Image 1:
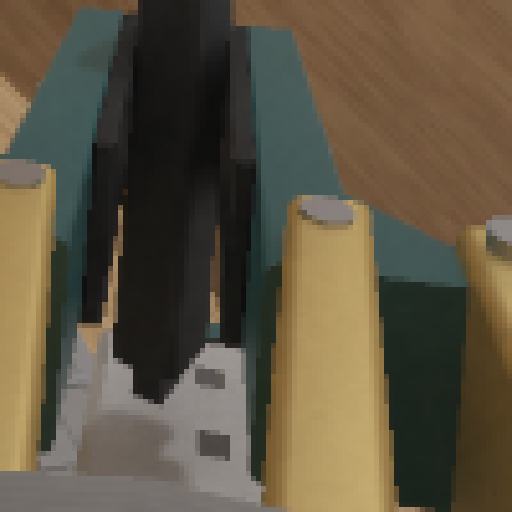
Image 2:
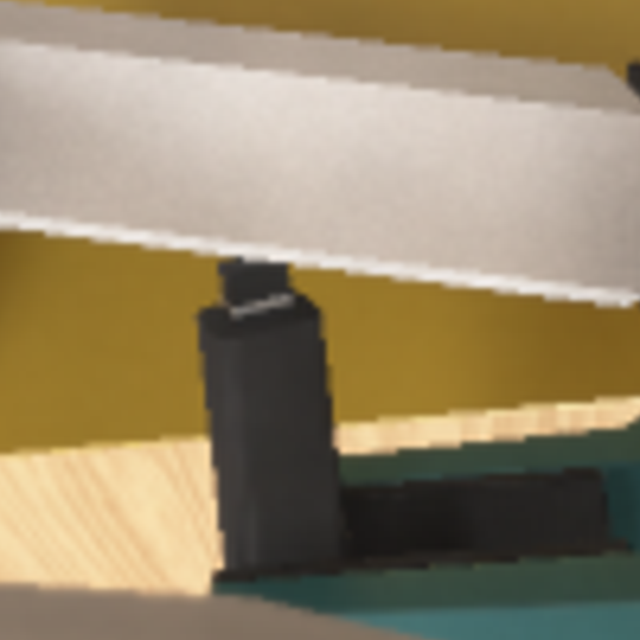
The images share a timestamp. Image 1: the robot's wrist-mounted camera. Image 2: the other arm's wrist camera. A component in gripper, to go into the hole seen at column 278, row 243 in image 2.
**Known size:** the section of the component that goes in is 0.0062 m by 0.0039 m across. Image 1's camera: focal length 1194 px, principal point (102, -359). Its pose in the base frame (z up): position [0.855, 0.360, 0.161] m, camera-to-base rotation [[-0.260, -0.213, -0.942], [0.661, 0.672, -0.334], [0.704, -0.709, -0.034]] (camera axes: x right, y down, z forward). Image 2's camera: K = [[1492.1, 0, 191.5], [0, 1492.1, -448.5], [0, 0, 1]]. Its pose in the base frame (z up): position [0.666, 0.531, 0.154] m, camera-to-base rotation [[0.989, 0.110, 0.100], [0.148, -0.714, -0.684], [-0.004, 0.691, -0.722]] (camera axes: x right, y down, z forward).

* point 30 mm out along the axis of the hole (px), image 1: (243, 181)
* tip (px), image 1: (156, 387)
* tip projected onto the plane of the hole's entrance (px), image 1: (152, 423)

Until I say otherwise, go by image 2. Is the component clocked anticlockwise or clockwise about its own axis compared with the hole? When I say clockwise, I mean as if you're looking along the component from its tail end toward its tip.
clockwise

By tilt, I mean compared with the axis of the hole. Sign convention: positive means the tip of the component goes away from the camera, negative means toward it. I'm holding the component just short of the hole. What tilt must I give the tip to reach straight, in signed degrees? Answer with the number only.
3
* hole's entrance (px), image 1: (213, 444)
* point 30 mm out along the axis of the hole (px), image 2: (250, 580)
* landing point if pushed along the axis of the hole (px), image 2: (255, 218)
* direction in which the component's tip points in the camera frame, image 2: [-0.11, -0.99, 0.11]

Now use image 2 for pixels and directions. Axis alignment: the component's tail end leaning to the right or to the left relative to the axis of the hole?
right

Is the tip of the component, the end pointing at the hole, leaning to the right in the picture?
No
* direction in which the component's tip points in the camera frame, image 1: [-0.08, 1.00, 0.02]

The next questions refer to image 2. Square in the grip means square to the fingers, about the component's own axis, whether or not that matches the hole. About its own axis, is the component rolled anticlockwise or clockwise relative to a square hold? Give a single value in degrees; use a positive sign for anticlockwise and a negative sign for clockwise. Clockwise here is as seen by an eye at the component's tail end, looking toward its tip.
-23

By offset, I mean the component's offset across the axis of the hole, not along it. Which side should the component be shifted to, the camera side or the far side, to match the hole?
The camera side, 7.5 mm.
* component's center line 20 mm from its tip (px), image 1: (169, 228)
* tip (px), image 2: (252, 260)

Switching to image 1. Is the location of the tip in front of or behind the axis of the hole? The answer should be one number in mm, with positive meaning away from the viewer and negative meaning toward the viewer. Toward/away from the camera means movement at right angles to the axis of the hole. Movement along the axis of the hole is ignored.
2.1

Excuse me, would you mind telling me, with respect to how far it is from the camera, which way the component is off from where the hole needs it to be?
Too far from the camera
